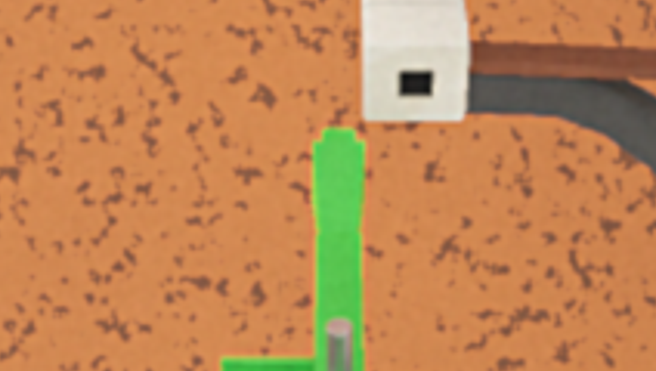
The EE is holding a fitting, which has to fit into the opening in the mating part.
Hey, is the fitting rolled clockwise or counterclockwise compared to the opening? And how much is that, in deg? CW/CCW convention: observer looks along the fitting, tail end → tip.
Can't tell exactly from this view: probably between 24.0 degrees clockwise and 5.0 degrees counterclockwise. I'd look again from closer, or from another side.
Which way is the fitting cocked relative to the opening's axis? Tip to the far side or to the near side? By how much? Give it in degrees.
7.5 degrees to the far side
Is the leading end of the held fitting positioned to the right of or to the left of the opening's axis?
Left
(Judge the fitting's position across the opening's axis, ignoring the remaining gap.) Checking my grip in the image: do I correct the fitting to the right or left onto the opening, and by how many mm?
Right, 9 mm
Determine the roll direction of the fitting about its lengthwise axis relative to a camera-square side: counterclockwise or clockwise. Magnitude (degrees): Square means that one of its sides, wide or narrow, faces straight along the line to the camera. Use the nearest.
Hard to tell from this view: somewhere between 11.0 degrees clockwise and 18.0 degrees counterclockwise. A closer look or another angle would help.
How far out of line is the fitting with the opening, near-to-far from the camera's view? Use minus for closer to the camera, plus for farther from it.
+5 mm
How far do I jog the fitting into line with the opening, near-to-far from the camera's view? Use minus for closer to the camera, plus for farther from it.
-5 mm
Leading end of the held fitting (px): (338, 142)
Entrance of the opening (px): (415, 84)
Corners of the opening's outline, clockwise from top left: (398, 69), (434, 69), (433, 98), (397, 98)
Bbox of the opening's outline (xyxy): [397, 69, 434, 98]
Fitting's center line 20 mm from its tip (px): (338, 253)
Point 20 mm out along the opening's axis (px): (423, 209)
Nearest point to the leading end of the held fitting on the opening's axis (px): (417, 107)
